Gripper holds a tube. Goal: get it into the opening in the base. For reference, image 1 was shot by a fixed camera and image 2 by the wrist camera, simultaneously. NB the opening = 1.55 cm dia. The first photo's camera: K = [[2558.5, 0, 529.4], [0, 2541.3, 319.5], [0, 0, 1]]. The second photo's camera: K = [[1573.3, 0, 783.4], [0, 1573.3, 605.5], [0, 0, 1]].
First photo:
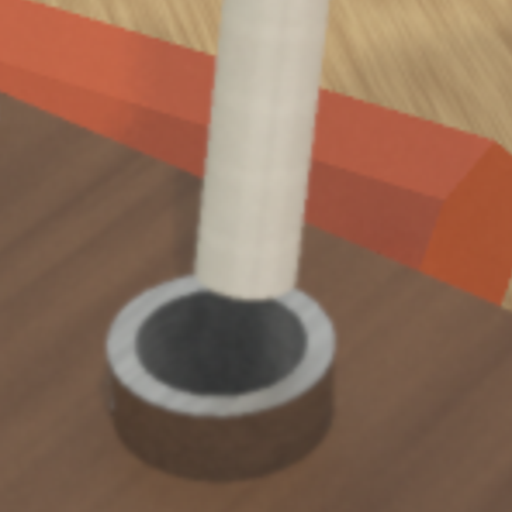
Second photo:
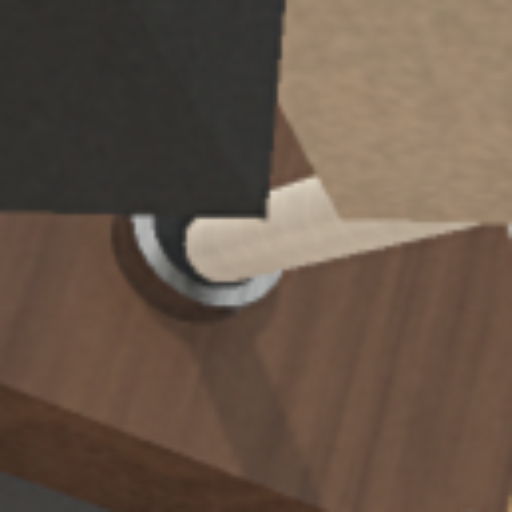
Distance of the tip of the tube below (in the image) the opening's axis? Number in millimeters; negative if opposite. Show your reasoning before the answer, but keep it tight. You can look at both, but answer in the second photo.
Tip at (221, 247), opening at (212, 230)
Gap along the axis ≈ 4.8 mm
Pushed straight in, it lands at (206, 258)
Its miss has a component of 29.1 px down in the image
Scale that way ≈ 7.21 px/mm
Offset = 29.1 / 7.21 = 4.0 mm
=> 4.0
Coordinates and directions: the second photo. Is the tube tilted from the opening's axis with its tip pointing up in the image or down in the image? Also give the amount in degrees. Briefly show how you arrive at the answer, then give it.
Tip at (221, 247)
30 mm back along its center line: (314, 220)
If it were straight, that would be at (326, 164)
The difference has a component of 56.0 px down in the image
At about 8.23 px/mm, that's 56.0 / 8.23 = 6.8 mm
Its rear end leans asin(6.8 / 30) = 13° that way, so its tip points up in the image
=> Up, 13 degrees
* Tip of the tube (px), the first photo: (245, 275)
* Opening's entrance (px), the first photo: (221, 341)
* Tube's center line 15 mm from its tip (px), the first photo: (262, 122)
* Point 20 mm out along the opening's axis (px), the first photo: (215, 159)
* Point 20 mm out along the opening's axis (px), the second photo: (277, 177)
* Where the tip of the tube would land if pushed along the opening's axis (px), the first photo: (246, 317)
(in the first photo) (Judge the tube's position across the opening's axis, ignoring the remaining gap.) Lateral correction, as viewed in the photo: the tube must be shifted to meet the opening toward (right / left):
Left
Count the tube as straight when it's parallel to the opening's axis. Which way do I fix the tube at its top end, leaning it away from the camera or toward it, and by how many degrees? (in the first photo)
Toward the camera, 11°
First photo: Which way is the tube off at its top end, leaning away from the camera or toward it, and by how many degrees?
Away from the camera, 11°
